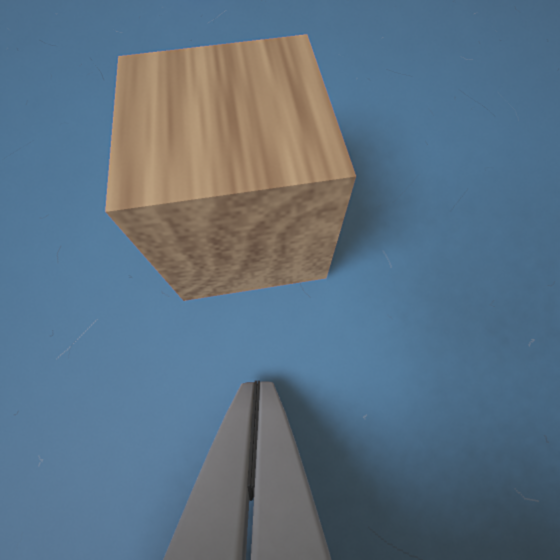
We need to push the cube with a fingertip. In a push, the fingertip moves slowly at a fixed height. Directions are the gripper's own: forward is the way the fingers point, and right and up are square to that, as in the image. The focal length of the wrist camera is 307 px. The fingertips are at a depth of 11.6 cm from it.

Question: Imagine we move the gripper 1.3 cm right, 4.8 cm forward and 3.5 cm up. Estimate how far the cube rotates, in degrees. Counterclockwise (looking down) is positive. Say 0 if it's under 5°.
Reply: 15
